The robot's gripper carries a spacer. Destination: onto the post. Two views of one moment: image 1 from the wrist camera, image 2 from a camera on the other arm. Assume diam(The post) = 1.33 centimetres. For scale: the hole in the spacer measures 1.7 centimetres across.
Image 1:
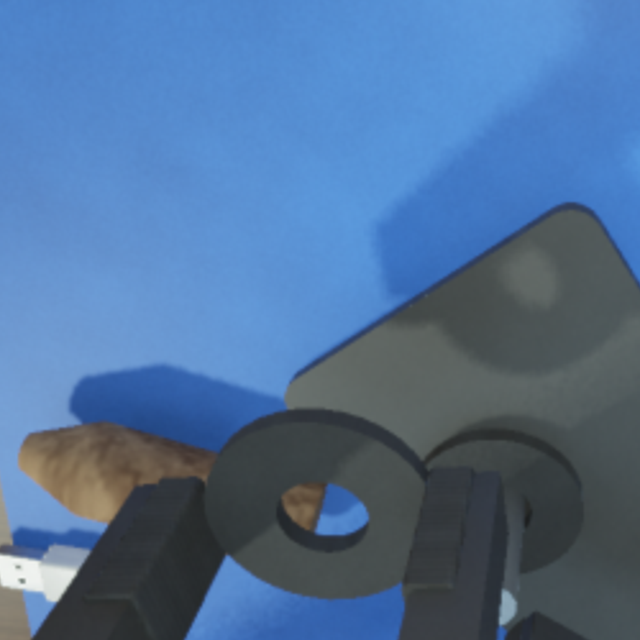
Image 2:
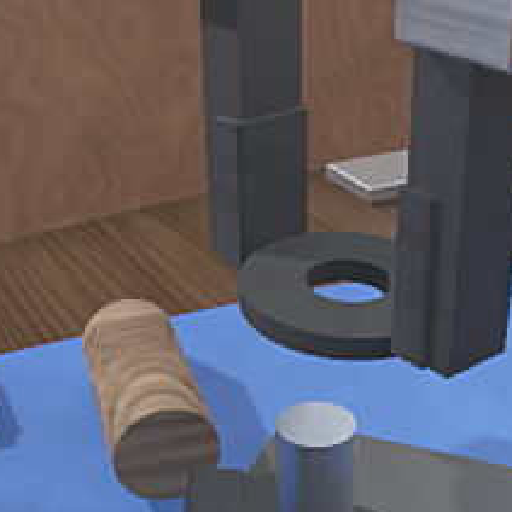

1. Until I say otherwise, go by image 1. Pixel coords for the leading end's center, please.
x=327, y=501
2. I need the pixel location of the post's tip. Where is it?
x=485, y=606
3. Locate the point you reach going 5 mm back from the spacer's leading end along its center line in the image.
x=323, y=518
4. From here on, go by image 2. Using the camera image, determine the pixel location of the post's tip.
x=316, y=423
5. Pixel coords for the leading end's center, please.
x=347, y=302
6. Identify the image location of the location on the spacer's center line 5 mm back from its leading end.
x=348, y=280
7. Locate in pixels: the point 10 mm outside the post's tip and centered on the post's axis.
x=316, y=372
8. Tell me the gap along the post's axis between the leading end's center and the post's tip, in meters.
0.0015 m
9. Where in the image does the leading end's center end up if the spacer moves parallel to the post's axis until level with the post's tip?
x=346, y=308
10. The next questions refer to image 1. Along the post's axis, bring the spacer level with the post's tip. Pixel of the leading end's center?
x=329, y=497
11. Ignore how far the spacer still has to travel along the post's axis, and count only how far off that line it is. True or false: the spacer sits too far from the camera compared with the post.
False
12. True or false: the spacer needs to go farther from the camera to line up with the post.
True
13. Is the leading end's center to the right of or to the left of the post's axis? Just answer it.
Left
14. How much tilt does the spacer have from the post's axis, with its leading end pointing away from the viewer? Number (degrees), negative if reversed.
1
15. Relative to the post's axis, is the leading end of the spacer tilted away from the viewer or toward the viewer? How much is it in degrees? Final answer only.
Away, 1°
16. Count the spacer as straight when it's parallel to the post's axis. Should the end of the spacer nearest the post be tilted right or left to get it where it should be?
right
